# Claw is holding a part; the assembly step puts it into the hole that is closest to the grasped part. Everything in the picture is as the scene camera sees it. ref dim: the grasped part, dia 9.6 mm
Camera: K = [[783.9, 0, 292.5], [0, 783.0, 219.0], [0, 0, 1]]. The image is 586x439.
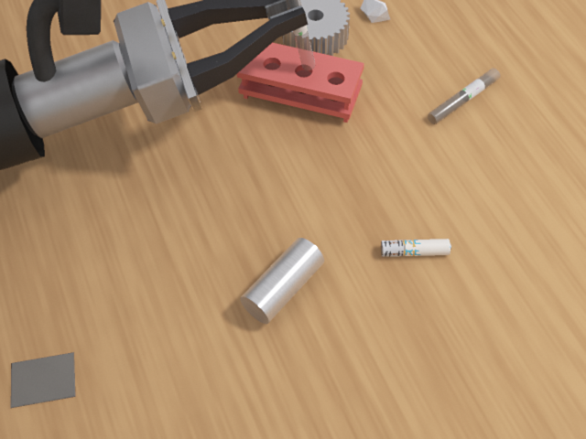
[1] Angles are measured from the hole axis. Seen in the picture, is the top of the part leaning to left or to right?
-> left
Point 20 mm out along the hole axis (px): [303, 50]
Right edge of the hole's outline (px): [312, 70]
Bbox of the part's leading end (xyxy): [303, 61, 315, 70]
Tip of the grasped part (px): [309, 66]
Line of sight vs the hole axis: 44°
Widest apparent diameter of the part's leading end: 12 px
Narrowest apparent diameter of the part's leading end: 9 px
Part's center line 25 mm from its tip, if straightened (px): [309, 40]
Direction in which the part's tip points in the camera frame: [0.19, 0.55, 0.81]
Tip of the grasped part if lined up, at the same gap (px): [303, 66]
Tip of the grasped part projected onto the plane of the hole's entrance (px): [309, 70]
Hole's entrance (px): [303, 70]
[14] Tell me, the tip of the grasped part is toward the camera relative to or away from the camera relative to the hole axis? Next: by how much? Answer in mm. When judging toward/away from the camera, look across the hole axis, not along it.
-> Away, 1 mm
